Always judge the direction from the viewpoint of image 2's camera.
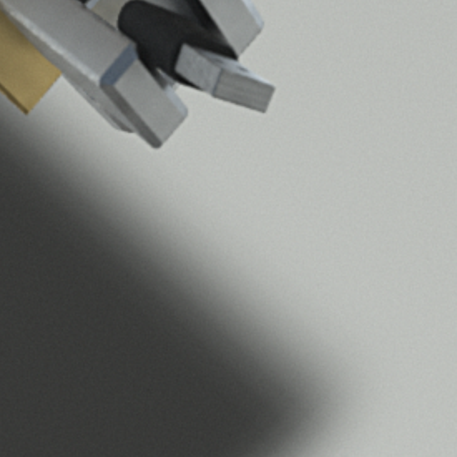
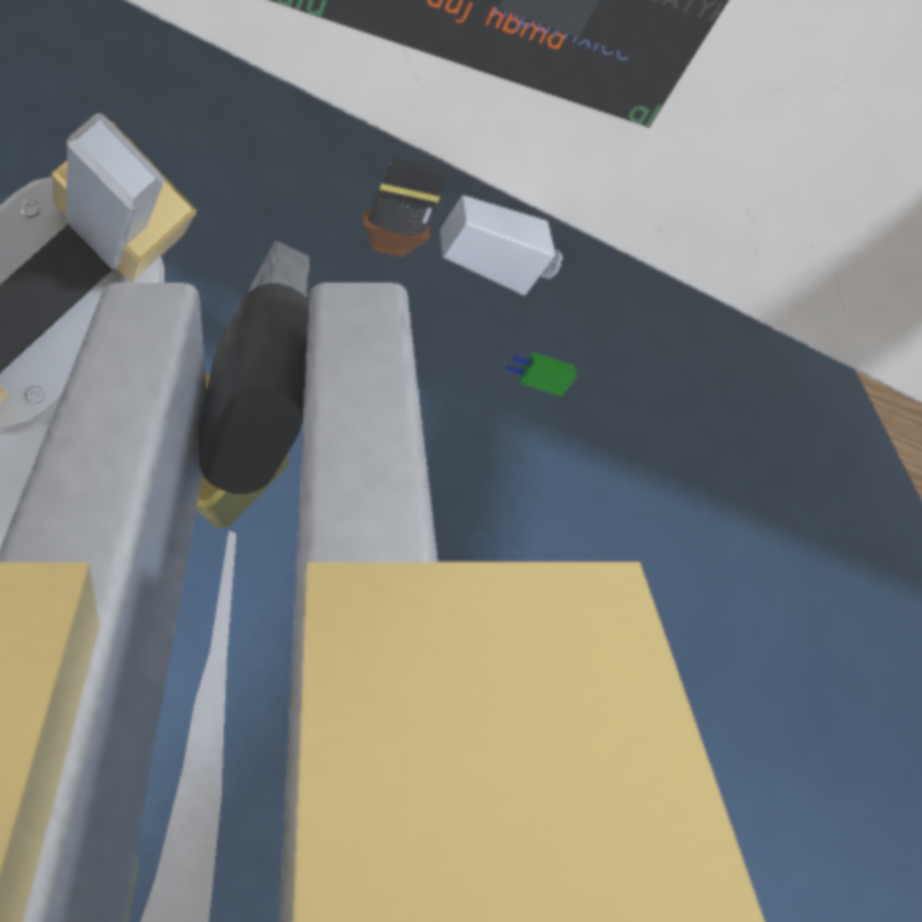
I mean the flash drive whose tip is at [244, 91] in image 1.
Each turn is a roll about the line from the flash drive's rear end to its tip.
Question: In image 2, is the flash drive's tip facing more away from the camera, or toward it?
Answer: Away
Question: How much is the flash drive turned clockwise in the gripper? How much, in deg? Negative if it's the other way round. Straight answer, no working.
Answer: 27.3
